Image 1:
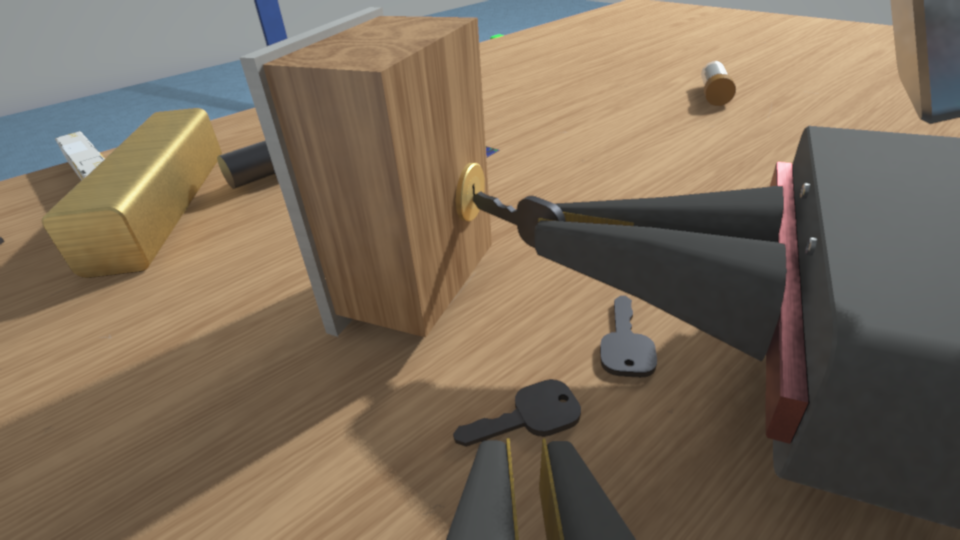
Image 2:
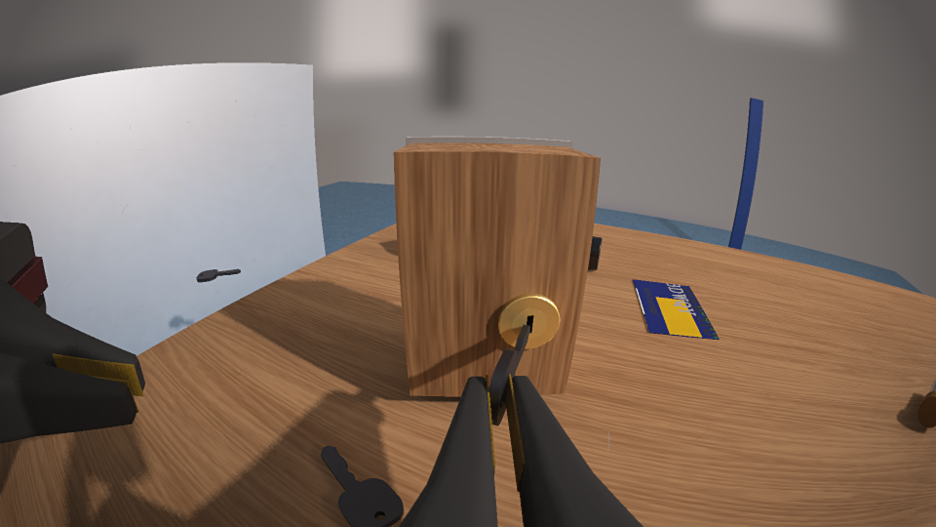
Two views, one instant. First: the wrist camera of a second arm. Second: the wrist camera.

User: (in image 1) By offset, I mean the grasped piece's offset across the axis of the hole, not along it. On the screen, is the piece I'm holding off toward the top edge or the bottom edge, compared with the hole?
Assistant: bottom
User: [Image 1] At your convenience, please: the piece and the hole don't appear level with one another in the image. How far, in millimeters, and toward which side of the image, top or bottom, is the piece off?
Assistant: Toward the bottom, 2 mm
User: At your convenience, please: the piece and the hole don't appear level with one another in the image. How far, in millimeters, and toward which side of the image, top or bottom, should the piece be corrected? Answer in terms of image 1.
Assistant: Toward the top, 2 mm
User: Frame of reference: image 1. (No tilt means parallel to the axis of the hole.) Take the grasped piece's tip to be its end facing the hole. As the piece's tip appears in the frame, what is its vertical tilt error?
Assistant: Tip tilted up
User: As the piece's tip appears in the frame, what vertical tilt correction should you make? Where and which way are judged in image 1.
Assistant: Tip tilted down
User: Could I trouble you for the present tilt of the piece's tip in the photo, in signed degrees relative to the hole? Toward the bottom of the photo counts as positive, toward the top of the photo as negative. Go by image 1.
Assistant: -11°
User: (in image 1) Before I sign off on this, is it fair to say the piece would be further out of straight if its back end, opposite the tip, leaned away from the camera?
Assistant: No
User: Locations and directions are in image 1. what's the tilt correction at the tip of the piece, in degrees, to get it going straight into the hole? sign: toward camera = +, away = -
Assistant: +18°
